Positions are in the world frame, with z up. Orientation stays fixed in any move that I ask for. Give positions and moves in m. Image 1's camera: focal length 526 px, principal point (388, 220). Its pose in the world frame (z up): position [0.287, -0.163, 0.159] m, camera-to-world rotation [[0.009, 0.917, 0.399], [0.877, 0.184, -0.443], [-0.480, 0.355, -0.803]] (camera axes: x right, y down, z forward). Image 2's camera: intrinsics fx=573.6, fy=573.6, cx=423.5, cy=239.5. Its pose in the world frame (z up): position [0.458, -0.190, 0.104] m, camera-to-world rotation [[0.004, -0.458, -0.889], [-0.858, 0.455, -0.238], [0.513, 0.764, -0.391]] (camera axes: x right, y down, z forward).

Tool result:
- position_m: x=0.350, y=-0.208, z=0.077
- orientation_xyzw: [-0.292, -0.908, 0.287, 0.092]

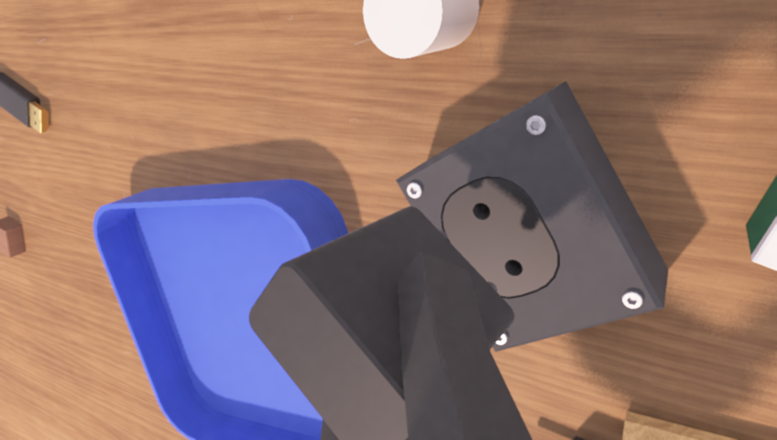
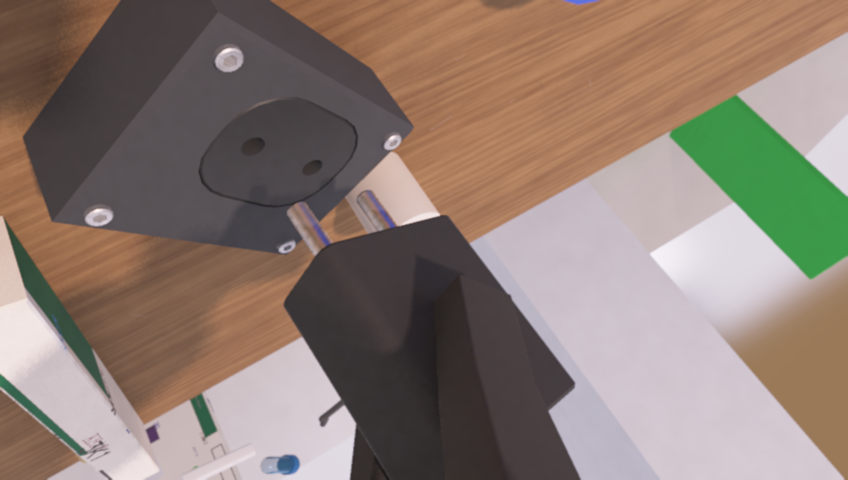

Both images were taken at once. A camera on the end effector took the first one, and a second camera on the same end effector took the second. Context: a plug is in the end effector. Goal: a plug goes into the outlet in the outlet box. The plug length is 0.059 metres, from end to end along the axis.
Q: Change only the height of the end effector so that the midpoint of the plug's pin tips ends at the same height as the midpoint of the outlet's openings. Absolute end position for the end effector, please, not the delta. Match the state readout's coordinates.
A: x=0.350, y=-0.208, z=0.061
